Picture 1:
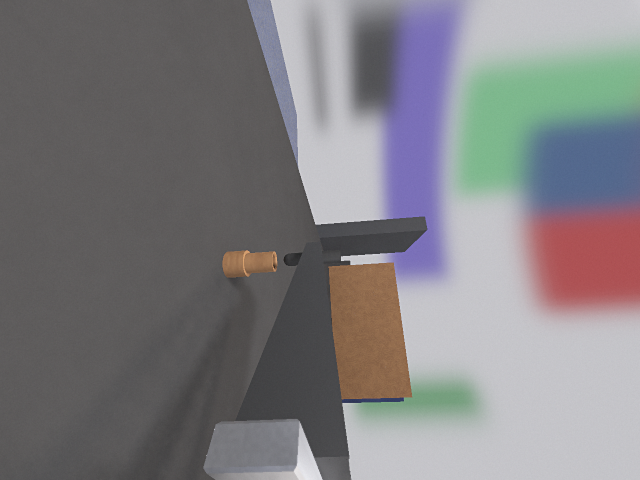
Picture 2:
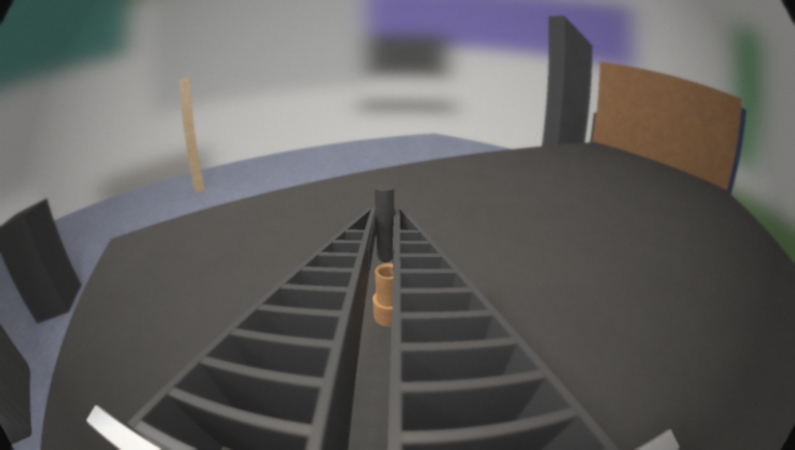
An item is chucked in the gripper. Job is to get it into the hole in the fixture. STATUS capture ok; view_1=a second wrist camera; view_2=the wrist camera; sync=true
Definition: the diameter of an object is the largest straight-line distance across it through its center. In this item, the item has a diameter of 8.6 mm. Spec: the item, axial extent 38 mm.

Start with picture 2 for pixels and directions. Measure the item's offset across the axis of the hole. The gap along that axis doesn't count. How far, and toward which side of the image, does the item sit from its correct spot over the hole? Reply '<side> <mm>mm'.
left 1.4mm
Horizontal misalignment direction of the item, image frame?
left
